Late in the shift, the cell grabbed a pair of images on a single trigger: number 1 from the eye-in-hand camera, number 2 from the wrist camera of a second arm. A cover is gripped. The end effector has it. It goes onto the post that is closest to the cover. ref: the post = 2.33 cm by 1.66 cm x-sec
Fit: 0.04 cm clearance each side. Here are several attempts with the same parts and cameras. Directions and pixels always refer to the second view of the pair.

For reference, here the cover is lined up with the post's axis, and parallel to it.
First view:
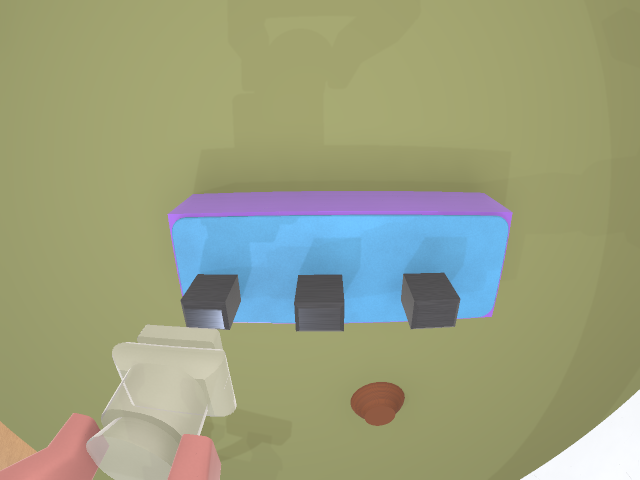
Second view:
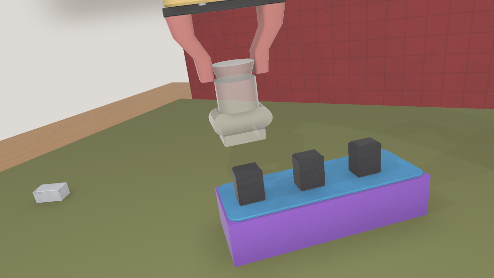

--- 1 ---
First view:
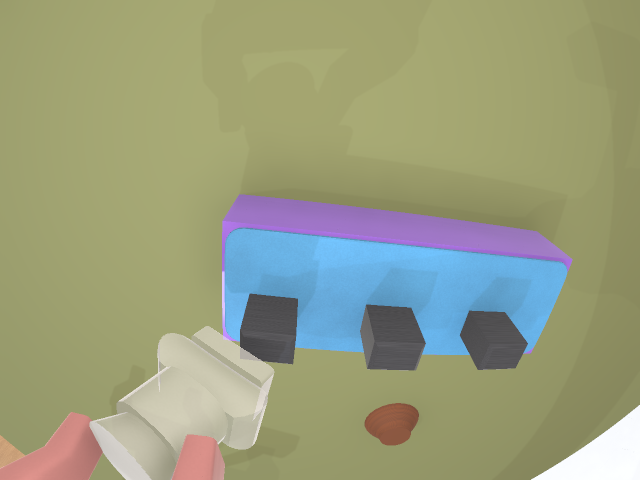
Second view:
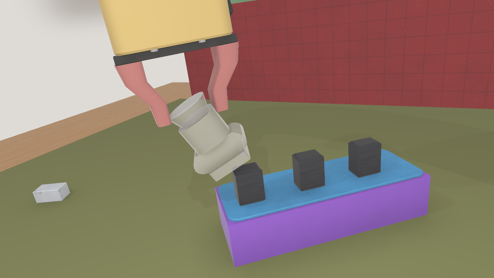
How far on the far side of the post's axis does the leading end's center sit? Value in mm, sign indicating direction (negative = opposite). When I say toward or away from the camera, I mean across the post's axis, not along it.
-6.2
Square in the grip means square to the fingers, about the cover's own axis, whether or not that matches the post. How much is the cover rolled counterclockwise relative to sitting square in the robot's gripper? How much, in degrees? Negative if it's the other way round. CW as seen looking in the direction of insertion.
-18
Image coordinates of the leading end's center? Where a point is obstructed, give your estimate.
(232, 163)
